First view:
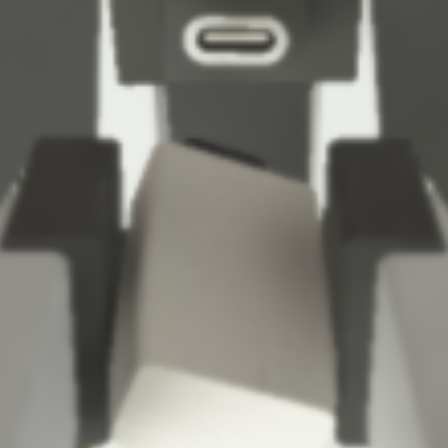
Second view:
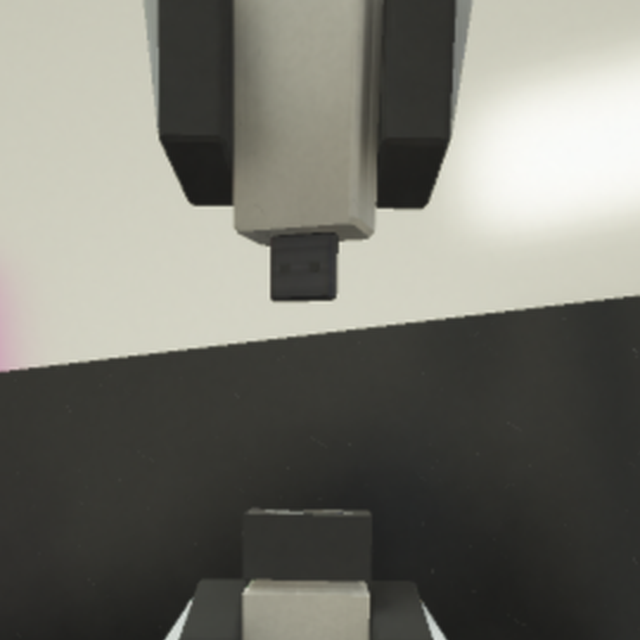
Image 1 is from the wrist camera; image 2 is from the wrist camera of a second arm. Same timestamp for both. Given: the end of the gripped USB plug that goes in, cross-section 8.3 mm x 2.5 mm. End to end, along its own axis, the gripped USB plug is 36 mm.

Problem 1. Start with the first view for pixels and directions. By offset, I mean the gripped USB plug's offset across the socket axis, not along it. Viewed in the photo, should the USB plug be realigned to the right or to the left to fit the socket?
Right
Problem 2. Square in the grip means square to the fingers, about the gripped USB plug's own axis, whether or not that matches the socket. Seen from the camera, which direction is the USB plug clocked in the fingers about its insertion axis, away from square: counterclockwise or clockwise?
clockwise
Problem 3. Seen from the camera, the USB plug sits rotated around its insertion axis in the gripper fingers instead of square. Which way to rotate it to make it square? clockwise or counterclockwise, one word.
counterclockwise
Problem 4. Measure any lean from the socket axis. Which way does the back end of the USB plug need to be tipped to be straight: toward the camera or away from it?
The back end needs to be tipped toward the camera.
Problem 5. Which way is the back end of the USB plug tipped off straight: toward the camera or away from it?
The back end is tipped away from the camera.
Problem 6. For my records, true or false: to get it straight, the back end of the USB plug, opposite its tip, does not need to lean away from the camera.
True
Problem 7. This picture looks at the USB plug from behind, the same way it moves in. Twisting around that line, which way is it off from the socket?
Clockwise.
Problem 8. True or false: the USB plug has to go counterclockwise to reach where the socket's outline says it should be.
True.
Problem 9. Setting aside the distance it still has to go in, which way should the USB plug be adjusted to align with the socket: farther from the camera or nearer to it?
Nearer
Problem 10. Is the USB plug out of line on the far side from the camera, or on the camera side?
On the far side from the camera, 1.7 mm.
